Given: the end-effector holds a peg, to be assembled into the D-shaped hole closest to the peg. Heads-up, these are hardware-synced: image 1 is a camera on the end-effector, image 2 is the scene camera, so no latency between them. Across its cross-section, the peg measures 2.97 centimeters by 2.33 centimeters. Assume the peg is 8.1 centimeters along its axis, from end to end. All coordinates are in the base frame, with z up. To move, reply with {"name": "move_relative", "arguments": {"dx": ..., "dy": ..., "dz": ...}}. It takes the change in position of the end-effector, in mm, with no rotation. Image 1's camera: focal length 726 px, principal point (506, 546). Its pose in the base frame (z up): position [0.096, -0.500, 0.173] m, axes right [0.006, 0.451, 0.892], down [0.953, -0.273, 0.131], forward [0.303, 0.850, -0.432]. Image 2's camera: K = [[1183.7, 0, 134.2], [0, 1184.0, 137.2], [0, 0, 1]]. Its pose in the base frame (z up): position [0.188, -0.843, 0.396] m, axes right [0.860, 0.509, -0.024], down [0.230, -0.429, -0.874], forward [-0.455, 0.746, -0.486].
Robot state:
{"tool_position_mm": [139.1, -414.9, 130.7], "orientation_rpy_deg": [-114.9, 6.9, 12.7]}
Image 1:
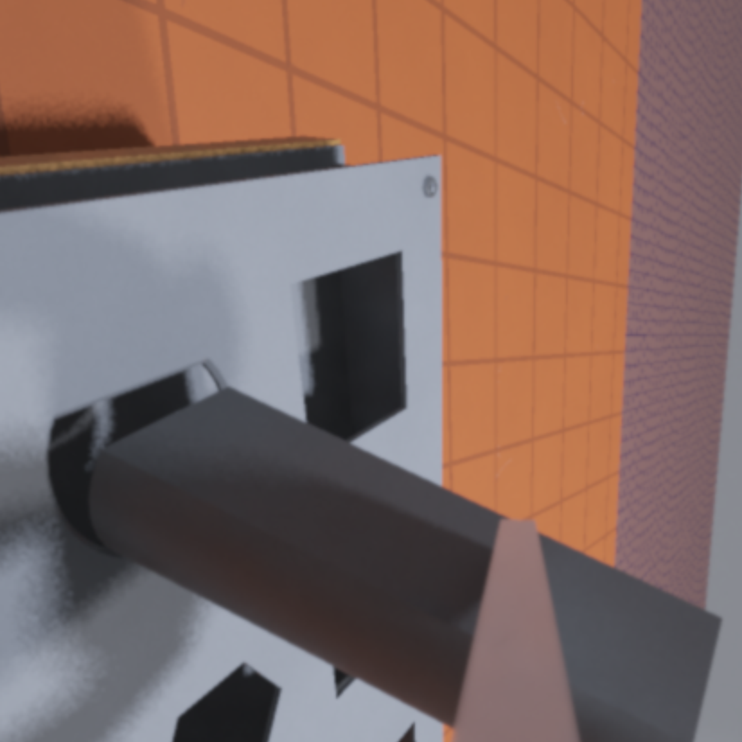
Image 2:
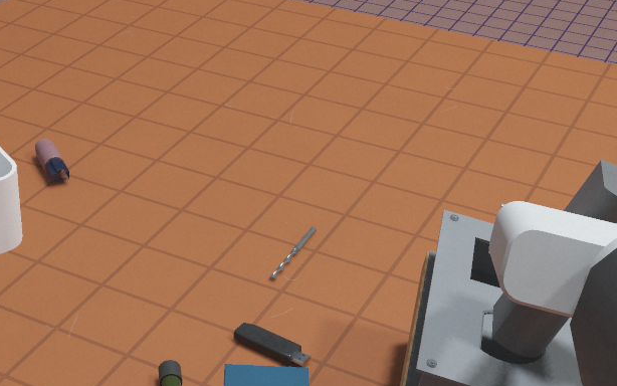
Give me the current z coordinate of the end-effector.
130.7
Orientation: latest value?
[-114.9, 6.9, 12.7]
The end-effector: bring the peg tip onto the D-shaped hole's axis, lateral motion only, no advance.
{"name": "move_relative", "arguments": {"dx": -1.1, "dy": 0.3, "dz": 0.2}}
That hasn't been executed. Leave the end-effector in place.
{"name": "move_relative", "arguments": {"dx": 0.0, "dy": 0.0, "dz": 0.0}}
